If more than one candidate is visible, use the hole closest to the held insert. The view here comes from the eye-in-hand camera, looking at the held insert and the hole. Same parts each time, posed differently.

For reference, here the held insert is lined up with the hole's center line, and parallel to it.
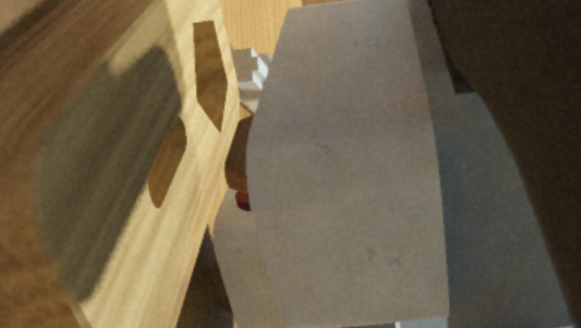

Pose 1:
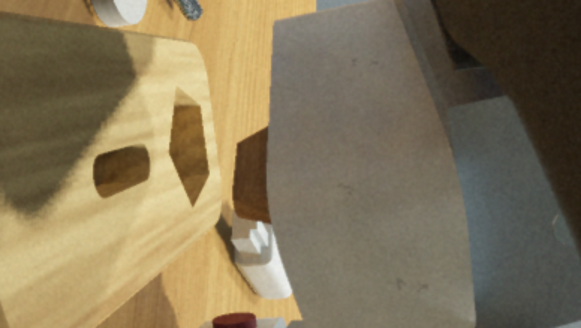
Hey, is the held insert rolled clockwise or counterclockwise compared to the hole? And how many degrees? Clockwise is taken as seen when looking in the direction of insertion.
Counterclockwise, 29 degrees
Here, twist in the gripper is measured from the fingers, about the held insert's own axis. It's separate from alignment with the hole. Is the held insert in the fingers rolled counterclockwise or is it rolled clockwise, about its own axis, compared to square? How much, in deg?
Counterclockwise, 4 degrees
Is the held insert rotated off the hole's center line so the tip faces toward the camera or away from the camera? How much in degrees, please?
Toward, 3 degrees
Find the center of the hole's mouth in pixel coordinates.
(124, 168)
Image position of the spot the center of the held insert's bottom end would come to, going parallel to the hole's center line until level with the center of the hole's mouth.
(136, 187)

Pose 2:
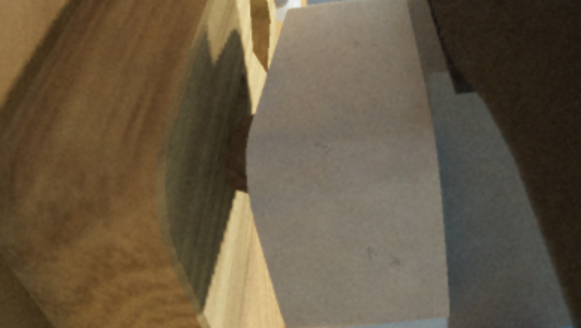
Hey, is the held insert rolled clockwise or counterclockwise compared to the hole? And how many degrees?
Clockwise, 12 degrees
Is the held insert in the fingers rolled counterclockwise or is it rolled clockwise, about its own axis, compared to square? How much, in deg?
0 degrees
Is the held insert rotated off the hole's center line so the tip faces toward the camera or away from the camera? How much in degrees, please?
Away, 1 degree
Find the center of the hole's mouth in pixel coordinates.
(238, 120)
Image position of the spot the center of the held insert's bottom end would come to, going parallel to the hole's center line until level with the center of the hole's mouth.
(230, 152)

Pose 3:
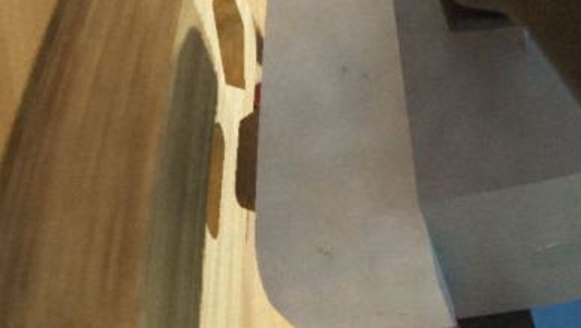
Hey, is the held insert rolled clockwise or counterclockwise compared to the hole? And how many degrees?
Counterclockwise, 1 degree
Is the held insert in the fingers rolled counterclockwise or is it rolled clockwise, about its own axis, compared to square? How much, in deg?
Counterclockwise, 25 degrees
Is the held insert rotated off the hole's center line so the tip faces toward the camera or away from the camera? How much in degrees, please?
Away, 6 degrees
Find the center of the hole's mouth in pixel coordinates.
(216, 178)
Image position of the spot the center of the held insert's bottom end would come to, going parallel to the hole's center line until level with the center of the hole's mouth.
(211, 165)

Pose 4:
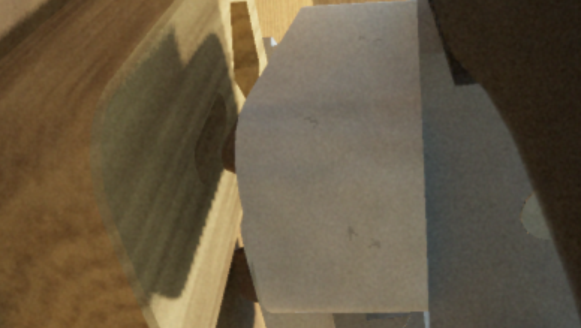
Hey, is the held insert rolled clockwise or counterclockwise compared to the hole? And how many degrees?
Clockwise, 4 degrees
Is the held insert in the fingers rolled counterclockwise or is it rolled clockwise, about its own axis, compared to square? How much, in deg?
Clockwise, 4 degrees
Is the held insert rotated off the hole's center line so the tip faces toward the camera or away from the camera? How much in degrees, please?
Away, 2 degrees
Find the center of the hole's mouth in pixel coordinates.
(212, 135)
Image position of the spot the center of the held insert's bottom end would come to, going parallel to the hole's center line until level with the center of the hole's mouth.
(215, 140)
